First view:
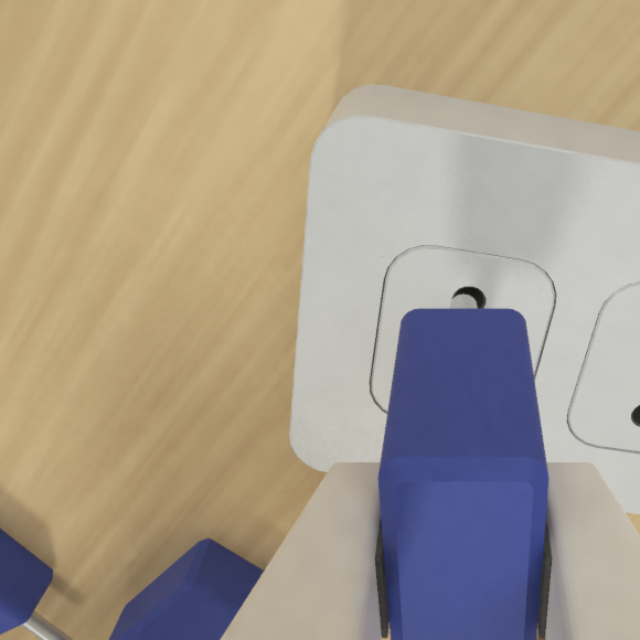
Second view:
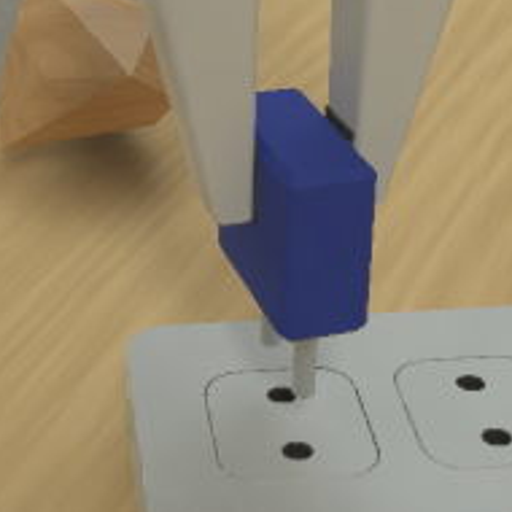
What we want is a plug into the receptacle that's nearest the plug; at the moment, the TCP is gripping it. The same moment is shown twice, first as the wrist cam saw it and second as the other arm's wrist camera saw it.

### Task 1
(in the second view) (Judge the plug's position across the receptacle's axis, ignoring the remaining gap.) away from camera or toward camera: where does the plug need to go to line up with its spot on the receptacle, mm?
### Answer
toward camera, 5 mm
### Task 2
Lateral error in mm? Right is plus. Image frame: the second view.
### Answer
-1 mm
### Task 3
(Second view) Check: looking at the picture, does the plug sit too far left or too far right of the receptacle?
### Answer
Too far left
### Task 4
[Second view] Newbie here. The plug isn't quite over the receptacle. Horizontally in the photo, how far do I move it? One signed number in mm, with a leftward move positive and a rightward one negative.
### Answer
-1 mm
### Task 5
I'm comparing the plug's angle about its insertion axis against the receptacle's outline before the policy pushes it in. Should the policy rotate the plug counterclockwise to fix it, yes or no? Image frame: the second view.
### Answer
No.
